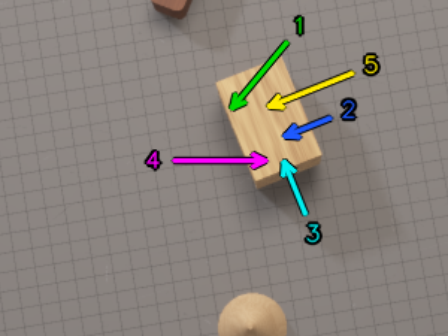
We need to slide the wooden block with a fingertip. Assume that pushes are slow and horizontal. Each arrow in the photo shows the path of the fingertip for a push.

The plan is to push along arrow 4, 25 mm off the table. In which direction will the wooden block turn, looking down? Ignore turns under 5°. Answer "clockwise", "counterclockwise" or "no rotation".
counterclockwise
